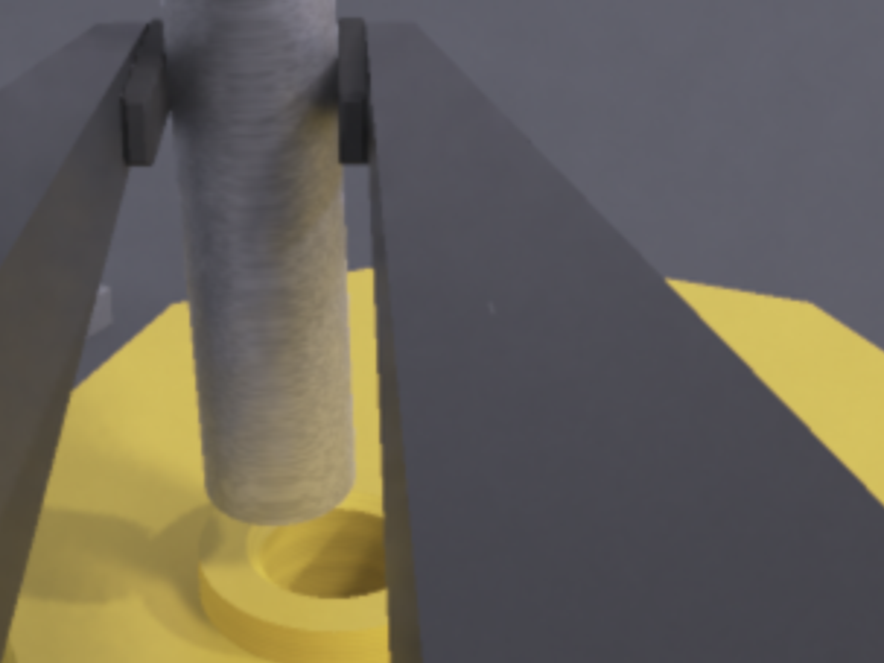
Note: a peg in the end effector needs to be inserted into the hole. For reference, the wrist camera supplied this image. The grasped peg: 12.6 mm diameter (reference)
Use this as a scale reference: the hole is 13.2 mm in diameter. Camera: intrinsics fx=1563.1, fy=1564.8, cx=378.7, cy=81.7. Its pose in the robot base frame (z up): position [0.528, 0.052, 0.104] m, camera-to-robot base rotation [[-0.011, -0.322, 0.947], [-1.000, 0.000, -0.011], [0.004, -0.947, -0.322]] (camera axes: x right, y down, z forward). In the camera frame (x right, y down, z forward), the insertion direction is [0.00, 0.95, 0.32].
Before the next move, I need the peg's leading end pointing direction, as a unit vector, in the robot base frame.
[0.08, -0.03, -1.00]
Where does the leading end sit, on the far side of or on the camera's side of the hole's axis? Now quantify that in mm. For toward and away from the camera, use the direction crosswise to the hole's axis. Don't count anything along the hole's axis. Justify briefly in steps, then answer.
Leading end at (280, 476), hole at (336, 541)
Gap along the axis ≈ 7.6 mm
Pushed straight in, it lands at (281, 553)
Its miss has a component of 11.0 px towards the camera
Scale that way ≈ 7.07 px/mm
Offset = 11.0 / 7.07 = 1.6 mm
So: 1.6 mm to the camera's side
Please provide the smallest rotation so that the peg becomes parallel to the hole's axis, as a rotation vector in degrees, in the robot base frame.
[2, 5, 0]
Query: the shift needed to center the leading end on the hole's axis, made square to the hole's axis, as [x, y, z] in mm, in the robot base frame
[1.7, -4.6, 0.0]
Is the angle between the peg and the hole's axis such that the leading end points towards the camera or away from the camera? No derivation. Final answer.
Away
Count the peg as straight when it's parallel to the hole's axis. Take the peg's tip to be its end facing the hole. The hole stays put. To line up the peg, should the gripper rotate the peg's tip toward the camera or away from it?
Rotate the tip 5° toward the camera.
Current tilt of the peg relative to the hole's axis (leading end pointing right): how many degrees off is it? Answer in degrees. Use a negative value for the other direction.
+2
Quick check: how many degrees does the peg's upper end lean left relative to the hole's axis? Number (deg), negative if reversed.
+2
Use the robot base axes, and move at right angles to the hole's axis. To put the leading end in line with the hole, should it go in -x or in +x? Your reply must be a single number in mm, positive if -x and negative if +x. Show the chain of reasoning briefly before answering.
Move right ≈ 4.7 mm, along [0.04, -1.00, 0.00]
Move away from the camera ≈ 1.6 mm, along [1.00, 0.04, 0.00]
x: 4.7 × 0.04 + 1.6 × 1.0 = 1.8 mm
So: -1.8
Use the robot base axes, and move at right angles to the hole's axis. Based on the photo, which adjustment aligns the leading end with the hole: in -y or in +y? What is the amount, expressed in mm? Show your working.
Move right ≈ 4.7 mm, along [0.04, -1.00, 0.00]
Move away from the camera ≈ 1.6 mm, along [1.00, 0.04, 0.00]
y: 4.7 × -1.0 + 1.6 × 0.04 = -4.6 mm
So: 4.6 mm -y
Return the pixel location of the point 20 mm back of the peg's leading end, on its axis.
(266, 267)
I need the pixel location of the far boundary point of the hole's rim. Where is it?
(334, 497)
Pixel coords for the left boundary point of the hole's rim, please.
(259, 543)
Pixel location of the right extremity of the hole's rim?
(412, 539)
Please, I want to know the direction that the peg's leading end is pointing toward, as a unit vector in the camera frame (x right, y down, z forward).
[0.03, 0.92, 0.40]
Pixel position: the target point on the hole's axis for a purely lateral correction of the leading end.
(335, 464)
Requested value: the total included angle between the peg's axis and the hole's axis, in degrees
5
